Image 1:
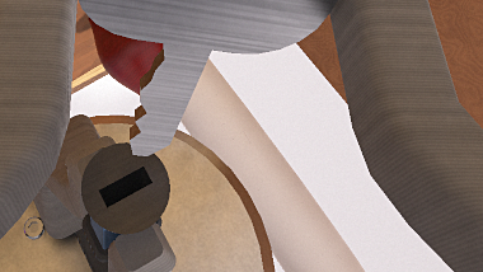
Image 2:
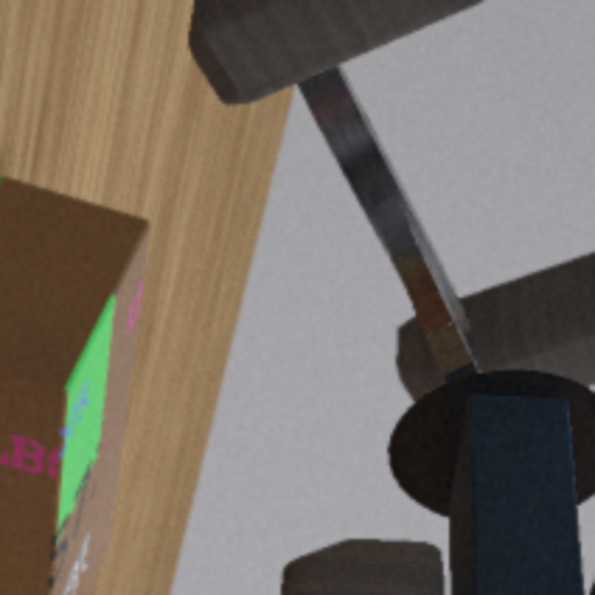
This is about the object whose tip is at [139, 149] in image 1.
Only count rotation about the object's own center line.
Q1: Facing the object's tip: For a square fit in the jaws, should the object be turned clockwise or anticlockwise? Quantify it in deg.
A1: Anticlockwise, 1.1°
